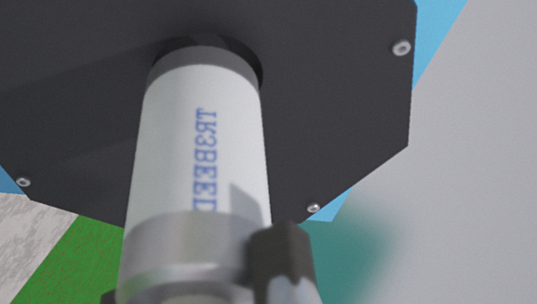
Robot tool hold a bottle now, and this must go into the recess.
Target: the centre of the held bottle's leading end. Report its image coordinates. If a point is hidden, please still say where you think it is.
(202, 84)

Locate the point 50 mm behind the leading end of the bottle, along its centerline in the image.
(198, 247)

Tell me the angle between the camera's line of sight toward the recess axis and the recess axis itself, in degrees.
42°

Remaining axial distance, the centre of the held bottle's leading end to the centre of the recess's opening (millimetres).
5 mm

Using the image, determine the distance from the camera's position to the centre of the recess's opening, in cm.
14.5 cm

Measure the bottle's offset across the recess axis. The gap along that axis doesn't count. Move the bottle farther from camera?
Yes

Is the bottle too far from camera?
No

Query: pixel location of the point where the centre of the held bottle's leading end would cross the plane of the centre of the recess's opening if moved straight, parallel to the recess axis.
(202, 73)

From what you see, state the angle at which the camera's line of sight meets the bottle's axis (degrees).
43°

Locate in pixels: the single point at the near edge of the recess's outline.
(208, 33)

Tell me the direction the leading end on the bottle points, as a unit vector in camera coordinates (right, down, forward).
[-0.01, -0.69, 0.72]

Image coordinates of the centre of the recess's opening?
(207, 78)

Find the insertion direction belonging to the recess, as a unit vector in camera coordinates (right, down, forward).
[-0.01, -0.70, 0.72]

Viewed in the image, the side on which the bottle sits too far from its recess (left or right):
Left

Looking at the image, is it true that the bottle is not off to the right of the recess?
Yes
